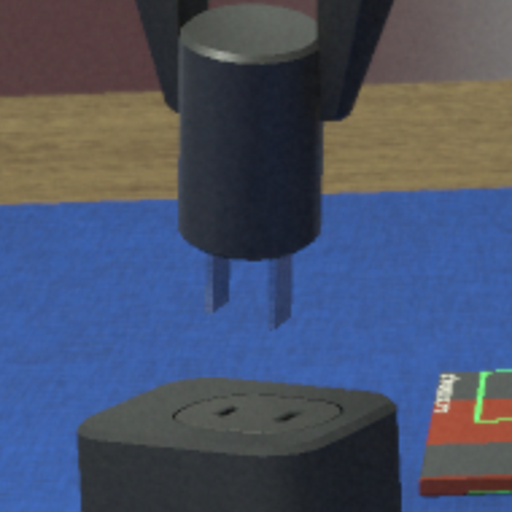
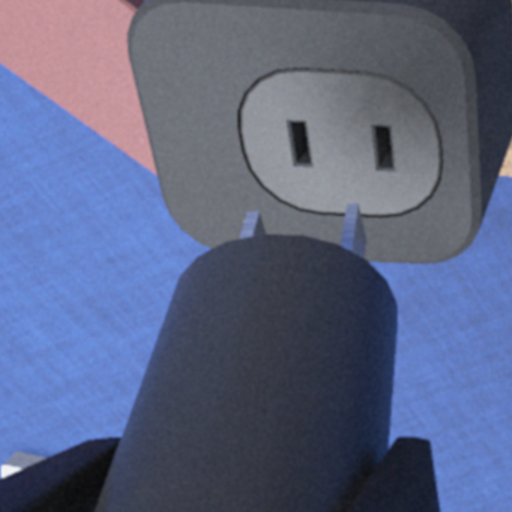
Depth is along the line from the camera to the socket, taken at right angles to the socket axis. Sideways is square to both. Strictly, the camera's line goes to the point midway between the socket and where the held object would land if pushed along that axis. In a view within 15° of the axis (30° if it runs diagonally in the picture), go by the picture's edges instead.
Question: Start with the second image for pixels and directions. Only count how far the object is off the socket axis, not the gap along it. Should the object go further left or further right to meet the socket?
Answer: left
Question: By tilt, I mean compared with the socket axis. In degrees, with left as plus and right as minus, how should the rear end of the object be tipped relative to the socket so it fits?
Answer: +14°
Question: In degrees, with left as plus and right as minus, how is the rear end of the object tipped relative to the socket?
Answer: -14°
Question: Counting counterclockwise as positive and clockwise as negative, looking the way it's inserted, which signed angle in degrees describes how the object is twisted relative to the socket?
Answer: 3°
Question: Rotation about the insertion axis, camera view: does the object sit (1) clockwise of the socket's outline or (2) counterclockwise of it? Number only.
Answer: 2
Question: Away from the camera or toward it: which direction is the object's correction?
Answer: Toward the camera.
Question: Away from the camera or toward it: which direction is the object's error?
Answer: Away from the camera.
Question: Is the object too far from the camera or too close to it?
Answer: Too far from the camera, by 2.0 mm.
